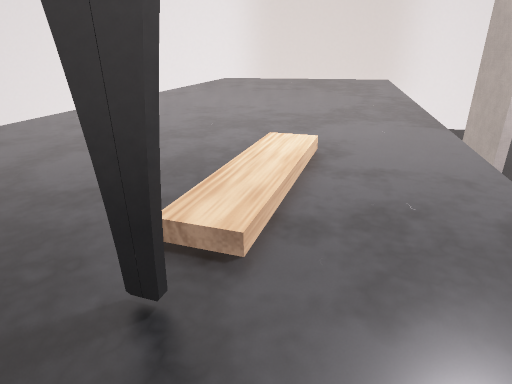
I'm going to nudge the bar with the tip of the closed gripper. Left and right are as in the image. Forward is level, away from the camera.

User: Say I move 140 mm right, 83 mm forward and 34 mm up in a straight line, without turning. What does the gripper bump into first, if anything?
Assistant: Nothing
